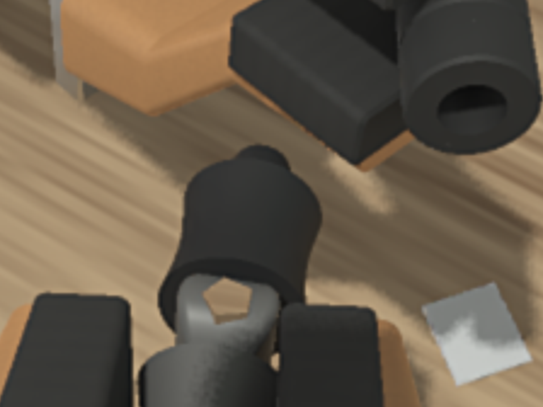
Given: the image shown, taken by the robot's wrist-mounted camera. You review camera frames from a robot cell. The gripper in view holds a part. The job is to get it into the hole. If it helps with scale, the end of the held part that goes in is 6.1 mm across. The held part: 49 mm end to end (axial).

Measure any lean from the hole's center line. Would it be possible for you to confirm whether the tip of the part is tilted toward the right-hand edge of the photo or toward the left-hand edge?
It is tilted toward the right-hand edge.
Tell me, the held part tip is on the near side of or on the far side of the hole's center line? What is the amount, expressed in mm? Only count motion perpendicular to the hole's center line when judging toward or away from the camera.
Far side, 6 mm
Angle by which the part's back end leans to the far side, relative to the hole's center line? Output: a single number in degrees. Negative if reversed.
-7
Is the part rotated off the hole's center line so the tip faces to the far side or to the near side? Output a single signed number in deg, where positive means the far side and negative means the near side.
7
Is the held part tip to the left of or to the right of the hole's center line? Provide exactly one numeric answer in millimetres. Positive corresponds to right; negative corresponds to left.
-22
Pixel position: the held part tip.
(261,166)
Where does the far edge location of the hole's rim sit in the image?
(470,134)
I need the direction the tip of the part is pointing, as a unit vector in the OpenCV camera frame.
[0.12, -0.76, 0.64]
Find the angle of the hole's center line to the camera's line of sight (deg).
46°
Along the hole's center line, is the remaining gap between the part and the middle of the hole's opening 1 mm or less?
Yes
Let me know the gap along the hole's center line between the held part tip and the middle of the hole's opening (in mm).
1 mm
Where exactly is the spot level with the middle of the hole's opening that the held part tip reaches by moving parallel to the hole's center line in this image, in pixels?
(261,160)
